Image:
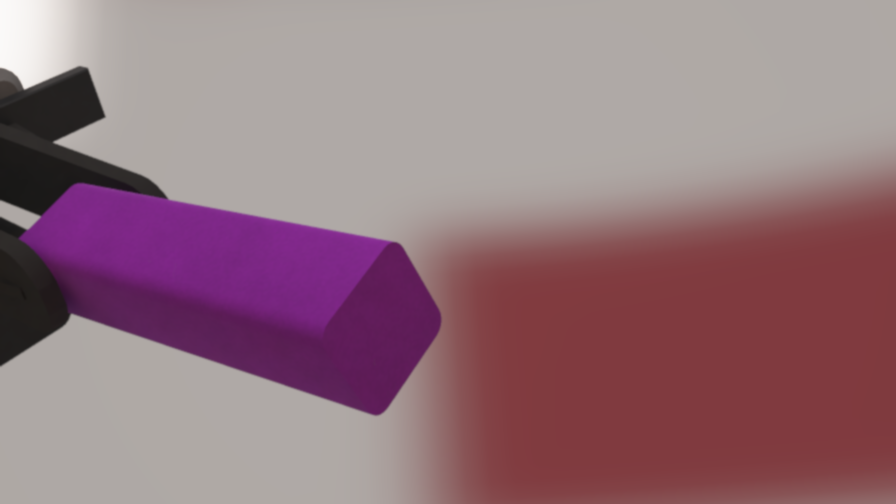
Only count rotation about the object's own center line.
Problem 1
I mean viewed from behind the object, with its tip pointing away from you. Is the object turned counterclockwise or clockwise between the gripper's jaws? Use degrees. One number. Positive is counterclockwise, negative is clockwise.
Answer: -17
